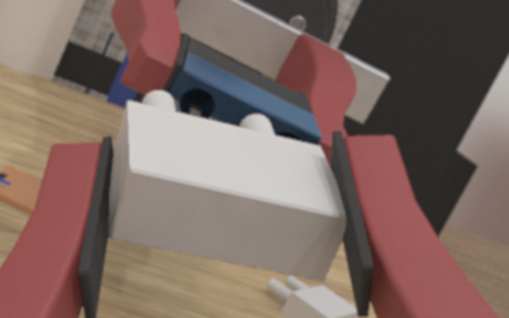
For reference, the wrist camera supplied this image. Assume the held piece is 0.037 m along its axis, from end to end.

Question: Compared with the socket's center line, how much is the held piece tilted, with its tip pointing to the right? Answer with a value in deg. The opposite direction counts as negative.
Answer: -7

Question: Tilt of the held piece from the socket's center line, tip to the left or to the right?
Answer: Left

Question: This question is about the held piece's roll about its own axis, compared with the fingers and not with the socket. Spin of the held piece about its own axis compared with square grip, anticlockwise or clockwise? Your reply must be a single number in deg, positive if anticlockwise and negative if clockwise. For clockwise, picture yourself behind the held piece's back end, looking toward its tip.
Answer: -19

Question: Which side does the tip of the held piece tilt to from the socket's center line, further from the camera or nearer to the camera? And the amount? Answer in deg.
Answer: 10 deg nearer

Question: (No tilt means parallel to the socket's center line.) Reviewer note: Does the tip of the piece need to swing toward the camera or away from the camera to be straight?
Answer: The tip needs to swing 10° away from the camera.

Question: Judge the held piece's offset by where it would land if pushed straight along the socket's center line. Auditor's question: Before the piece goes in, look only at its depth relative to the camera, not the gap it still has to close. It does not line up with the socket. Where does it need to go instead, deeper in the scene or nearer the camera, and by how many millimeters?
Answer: Deeper in the scene, 3 mm

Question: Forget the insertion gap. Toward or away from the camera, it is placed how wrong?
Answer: Too much toward the camera

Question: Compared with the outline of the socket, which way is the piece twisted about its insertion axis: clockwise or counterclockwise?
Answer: It's twisted counterclockwise.

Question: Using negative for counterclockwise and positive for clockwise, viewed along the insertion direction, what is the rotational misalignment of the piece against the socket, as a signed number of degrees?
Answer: -10°

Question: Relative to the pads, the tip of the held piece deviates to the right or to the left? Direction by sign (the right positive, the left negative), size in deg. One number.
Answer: -6

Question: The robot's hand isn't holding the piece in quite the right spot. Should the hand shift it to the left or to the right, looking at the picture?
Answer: It should shift it to the right.

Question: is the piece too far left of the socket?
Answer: yes

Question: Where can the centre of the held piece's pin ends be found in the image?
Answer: (206, 115)

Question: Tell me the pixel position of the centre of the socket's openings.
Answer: (240, 128)

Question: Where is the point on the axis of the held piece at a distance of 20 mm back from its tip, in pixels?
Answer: (218, 169)

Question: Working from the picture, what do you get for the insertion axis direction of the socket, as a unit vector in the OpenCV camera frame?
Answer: [0.03, -0.31, 0.95]

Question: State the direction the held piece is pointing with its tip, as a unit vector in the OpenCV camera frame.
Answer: [-0.08, -0.46, 0.88]

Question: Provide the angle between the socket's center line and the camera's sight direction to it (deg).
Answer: 16

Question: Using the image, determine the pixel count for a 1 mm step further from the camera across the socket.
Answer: 5.3

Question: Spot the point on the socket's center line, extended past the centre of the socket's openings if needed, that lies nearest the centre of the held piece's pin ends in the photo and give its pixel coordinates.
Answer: (241, 133)

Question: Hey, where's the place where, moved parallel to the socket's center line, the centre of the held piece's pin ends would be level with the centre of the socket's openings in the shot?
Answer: (207, 110)
